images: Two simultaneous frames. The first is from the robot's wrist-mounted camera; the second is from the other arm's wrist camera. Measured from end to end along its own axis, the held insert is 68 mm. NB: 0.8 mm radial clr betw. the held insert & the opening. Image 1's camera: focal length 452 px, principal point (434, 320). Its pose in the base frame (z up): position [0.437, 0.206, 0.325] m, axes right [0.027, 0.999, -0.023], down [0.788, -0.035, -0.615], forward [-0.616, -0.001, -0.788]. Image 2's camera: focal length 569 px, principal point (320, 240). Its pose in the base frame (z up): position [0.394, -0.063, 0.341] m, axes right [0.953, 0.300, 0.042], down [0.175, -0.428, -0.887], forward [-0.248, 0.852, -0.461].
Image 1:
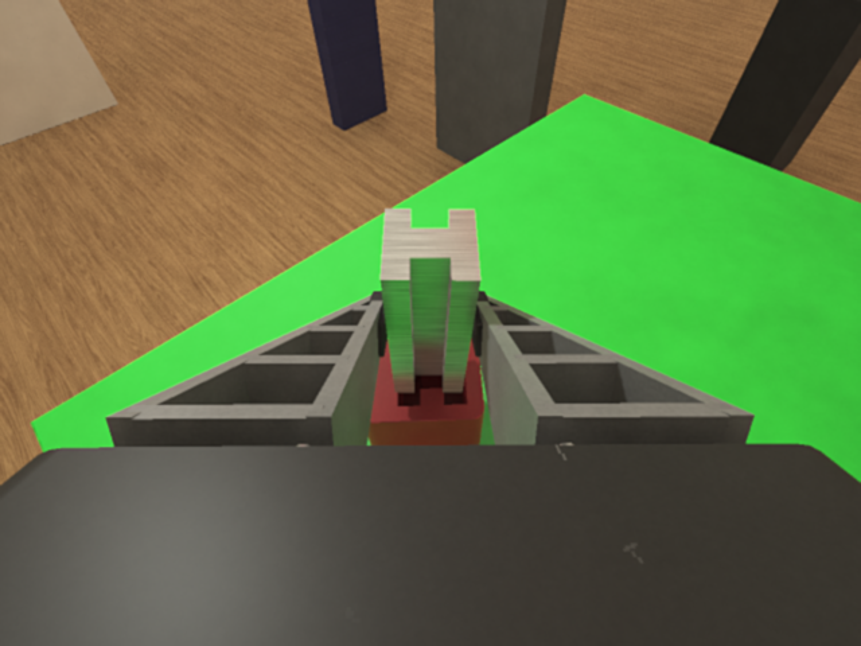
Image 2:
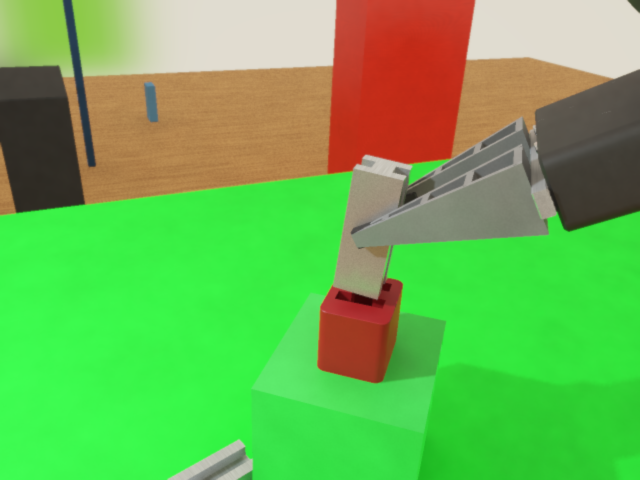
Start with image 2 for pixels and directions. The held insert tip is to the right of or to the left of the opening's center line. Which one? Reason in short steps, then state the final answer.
Leading end at (360, 282), opening at (364, 291)
Gap along the axis ≈ 5.8 mm
Pushed straight in, it lands at (360, 291)
Its miss has a component of 4.1 px left
Scale that way ≈ 1.79 px/mm
Offset = 4.1 / 1.79 = 2.3 mm
Answer: Left
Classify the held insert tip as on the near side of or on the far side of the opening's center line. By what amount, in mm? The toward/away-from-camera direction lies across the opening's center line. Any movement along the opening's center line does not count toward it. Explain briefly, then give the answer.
Image 2: leading end at (360, 282), opening at (364, 291)
Image 1: leading end at (428, 362), opening at (431, 375)
Let g be the gap along the axis, d the offset away from image 2's camera, and s the offset to the right in image 2
s ≈ -2.3 mm
In image 2 it looks 4.6 mm out along the axis: 0.85 g + 0.53 d = 4.6
In image 1 it looks -1.0 mm across the axis (right is positive): 0.99 d + 0.17 s = -1.0
Solving: g = 5.8 mm, d = -0.6 mm
Answer: Near side, 0.6 mm
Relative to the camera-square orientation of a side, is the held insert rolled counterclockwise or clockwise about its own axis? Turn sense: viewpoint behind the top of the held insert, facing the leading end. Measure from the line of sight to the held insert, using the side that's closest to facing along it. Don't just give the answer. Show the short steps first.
Across its leading end, its midline runs from (339, 276) to (382, 288)
Square to the camera, that would run from (338, 277) to (383, 286)
So it's rolled about 9° clockwise
Answer: Clockwise
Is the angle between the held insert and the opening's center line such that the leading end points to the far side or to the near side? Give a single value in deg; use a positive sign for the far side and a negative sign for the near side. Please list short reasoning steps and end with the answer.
If it were straight, the held insert would be seen about 59° from end-on
It's seen about 60° from end-on
Its top leans 60 - 59 = 1° to the far side, so its leading end points to the near side
Answer: -1
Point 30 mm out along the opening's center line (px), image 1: (429, 329)
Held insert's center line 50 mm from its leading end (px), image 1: (429, 284)
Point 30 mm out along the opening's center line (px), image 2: (368, 243)
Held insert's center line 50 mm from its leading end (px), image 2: (377, 200)
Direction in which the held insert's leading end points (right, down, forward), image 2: [-0.14, 0.88, 0.45]
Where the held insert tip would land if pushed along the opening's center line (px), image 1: (428, 370)
